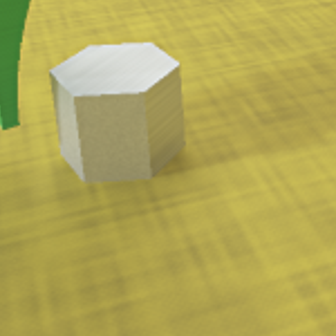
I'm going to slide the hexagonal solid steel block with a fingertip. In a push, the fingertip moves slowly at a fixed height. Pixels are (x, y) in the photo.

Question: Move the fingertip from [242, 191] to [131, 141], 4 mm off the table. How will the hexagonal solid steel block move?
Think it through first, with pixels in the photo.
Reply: In the photo, it goes mostly left.
The center of mass is at [119, 109]. Projected to the push's height, it's at [122, 138].
The push's line passes through the center of mass.
Pushing left, through the center of mass, slides it with almost no turn.
Answer: It slides along with almost no turn.
